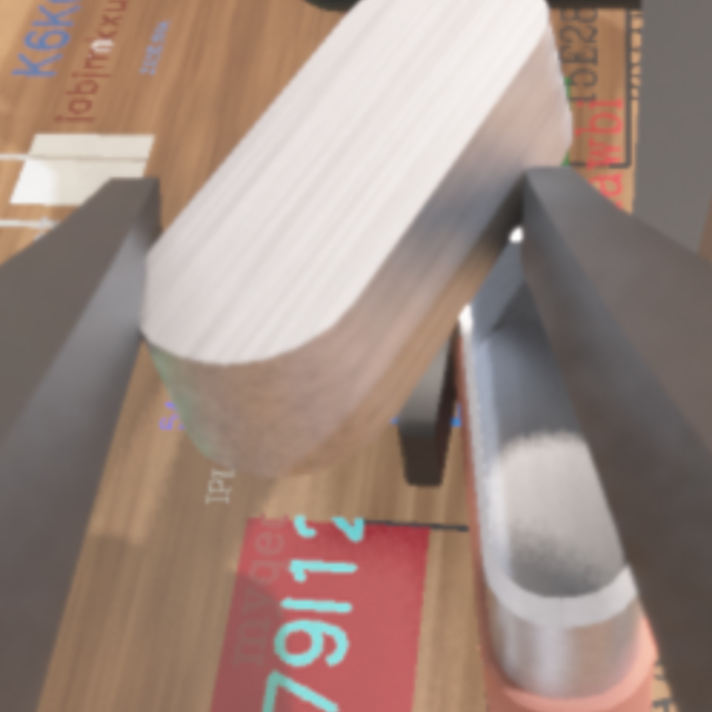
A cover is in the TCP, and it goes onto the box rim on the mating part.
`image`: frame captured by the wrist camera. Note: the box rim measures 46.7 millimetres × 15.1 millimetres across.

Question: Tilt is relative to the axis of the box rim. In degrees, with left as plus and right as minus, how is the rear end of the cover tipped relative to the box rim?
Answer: +8°

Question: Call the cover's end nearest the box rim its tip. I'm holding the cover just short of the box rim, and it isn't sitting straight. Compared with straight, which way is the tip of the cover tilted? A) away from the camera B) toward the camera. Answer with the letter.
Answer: B

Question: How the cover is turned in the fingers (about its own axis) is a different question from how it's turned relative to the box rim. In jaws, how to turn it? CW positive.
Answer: -32°

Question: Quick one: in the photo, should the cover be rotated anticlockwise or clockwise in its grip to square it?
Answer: It should be rotated anticlockwise in its grip.

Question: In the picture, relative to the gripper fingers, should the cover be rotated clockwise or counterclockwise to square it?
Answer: It should be rotated counterclockwise.

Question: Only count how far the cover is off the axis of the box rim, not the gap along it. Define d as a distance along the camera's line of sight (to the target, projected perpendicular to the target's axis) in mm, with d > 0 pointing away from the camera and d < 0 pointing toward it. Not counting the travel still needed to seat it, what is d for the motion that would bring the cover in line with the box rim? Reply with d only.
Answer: -3.8

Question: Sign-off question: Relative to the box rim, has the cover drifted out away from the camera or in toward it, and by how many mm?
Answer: Out away from the camera, 3.8 mm

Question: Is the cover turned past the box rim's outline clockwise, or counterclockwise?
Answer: clockwise

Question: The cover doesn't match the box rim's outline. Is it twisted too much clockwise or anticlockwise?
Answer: clockwise

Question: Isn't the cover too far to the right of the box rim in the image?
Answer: No

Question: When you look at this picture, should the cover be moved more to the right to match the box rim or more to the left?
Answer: right
